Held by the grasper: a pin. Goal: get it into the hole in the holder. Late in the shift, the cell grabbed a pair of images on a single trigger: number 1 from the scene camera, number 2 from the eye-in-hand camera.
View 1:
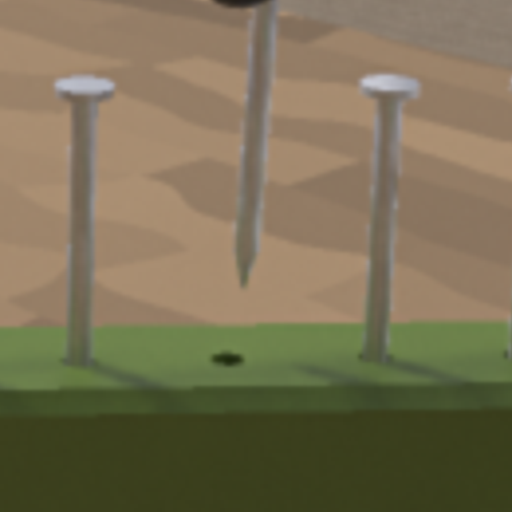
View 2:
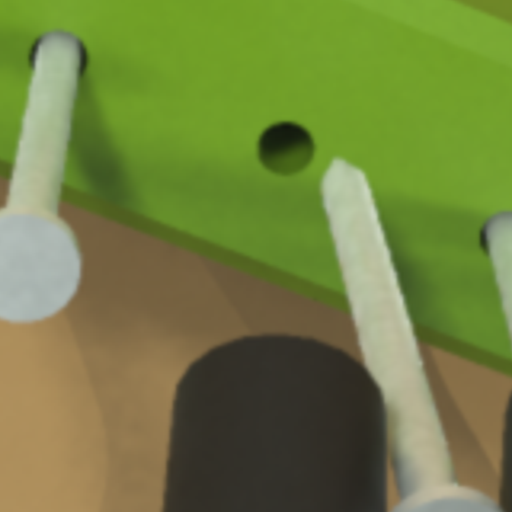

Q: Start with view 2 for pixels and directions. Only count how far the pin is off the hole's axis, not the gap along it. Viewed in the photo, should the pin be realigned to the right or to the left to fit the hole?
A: Left
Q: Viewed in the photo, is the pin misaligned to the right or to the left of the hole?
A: Right
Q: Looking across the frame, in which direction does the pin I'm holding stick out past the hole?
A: To the right.
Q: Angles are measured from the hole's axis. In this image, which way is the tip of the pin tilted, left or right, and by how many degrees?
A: Left, 3 degrees
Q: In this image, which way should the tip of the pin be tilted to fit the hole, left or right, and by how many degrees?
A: Right, 3 degrees
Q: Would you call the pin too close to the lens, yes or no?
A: Yes
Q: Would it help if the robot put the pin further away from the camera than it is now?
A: Yes
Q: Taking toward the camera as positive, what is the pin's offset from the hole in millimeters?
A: 2 mm
